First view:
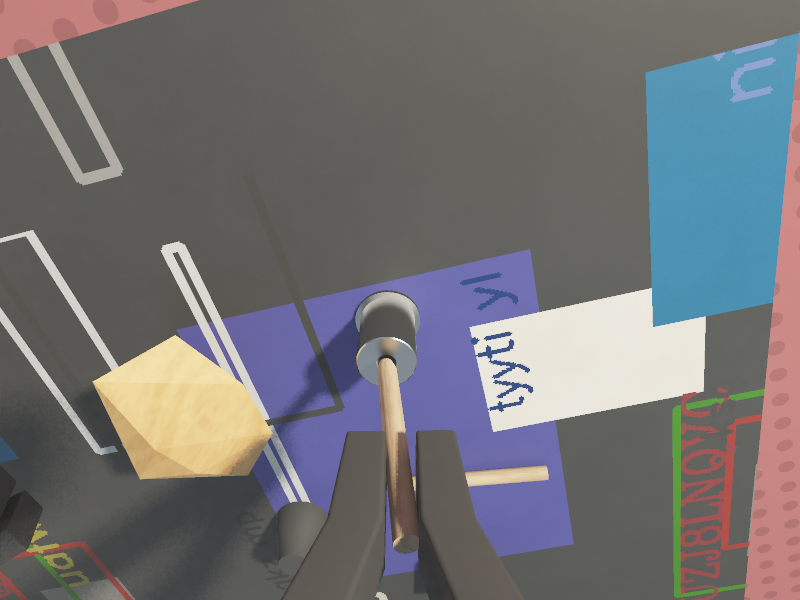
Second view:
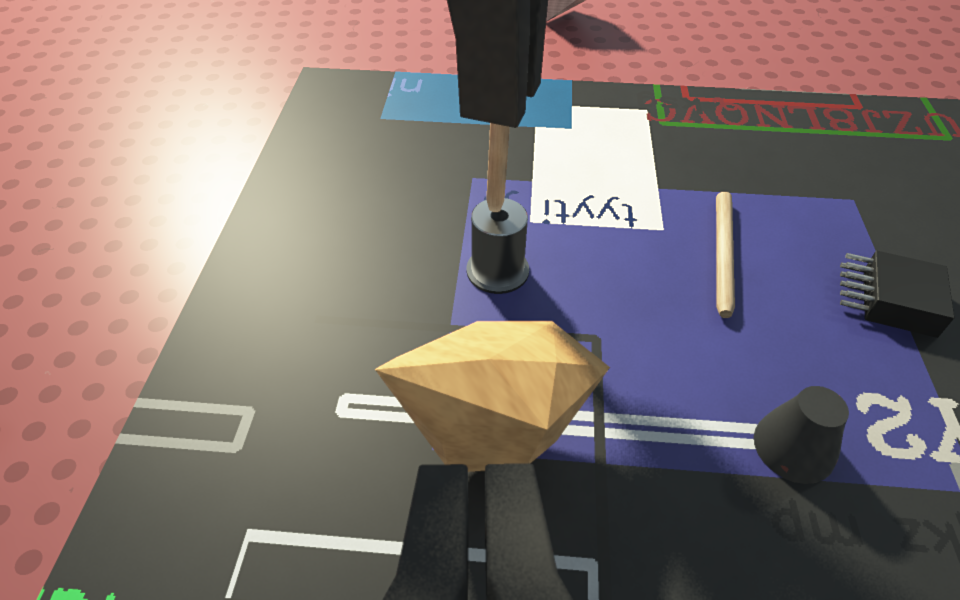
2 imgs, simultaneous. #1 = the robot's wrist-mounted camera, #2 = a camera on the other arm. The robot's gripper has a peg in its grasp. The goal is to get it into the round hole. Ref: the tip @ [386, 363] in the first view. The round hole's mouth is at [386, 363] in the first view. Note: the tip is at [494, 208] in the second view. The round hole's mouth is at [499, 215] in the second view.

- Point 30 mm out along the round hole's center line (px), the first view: [384, 426]
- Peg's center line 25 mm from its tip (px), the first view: [392, 415]
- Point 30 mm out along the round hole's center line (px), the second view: [501, 145]
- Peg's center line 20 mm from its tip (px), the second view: [497, 159]
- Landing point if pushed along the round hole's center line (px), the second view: [494, 214]
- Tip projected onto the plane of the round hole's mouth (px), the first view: [386, 358]
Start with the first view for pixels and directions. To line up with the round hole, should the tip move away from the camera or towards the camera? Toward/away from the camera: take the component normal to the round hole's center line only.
Away
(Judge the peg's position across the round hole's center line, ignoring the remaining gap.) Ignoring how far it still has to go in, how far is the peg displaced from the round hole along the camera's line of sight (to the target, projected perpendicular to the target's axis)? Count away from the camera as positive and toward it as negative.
-2 mm
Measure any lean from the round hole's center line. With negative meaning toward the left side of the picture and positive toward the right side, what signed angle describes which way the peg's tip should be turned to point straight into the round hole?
+5°
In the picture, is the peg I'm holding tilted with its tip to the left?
Yes
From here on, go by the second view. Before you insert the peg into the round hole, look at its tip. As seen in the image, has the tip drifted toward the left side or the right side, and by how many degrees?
The left side, 2 degrees
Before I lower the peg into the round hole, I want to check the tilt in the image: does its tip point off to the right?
No
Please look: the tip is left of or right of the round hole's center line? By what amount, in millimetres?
Left, 2 mm
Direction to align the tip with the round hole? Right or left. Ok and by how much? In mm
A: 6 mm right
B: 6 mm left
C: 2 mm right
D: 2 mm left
C
